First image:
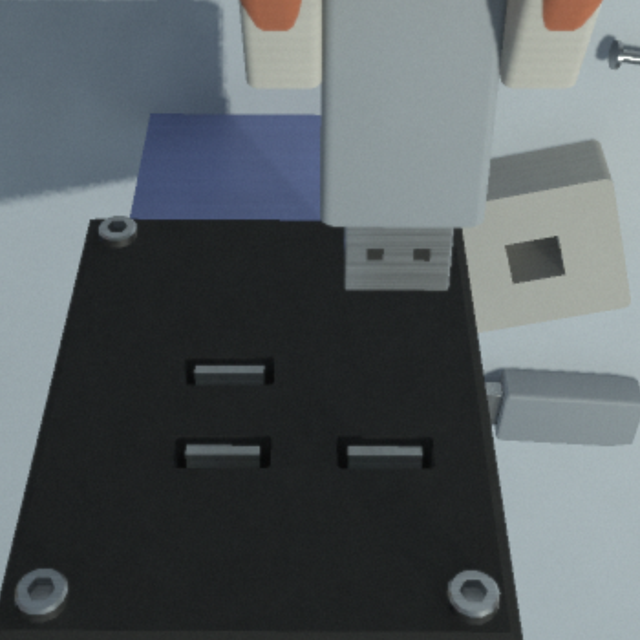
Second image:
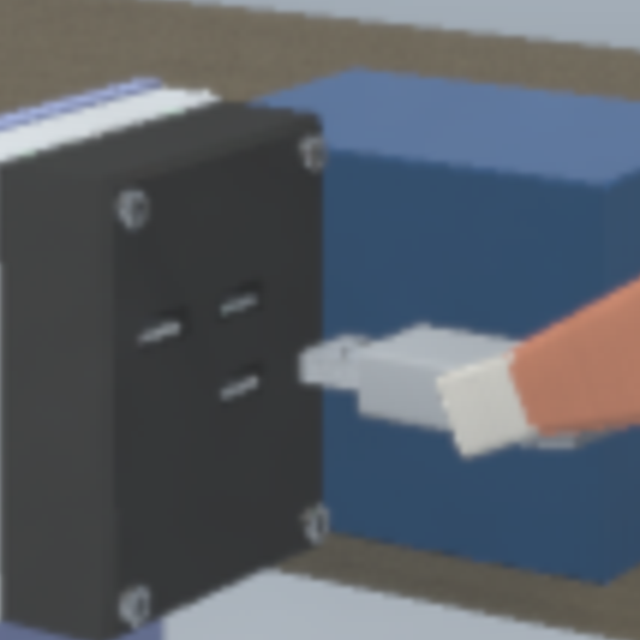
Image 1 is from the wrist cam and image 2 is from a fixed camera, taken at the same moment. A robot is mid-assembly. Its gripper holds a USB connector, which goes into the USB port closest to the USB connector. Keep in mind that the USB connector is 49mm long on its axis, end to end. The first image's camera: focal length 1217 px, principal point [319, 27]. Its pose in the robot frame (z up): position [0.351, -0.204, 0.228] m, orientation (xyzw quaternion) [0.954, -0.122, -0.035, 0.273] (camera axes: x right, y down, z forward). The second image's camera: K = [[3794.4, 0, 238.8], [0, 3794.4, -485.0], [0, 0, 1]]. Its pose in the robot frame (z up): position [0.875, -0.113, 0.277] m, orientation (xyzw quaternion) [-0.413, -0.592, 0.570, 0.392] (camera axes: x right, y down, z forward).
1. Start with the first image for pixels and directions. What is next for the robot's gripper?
It's lined up and straight, so slide it straight in.
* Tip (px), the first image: [395, 277]
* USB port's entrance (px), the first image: [385, 452]
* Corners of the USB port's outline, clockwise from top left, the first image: [336, 436], [432, 436], [435, 469], [337, 468]
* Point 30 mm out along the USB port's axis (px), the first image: [395, 281]
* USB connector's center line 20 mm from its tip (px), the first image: [403, 141]
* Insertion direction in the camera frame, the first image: [-0.01, 0.85, 0.53]
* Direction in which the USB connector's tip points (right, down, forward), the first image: [-0.01, 0.84, 0.54]
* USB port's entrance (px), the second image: [163, 327]
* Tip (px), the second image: [323, 358]
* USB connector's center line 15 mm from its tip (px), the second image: [406, 372]
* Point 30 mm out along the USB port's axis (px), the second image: [321, 356]
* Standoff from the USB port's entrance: 30 mm
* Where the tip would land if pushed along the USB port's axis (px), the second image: [163, 329]
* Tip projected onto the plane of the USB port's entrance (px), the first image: [385, 450]
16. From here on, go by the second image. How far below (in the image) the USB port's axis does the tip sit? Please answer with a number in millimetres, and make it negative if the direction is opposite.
0
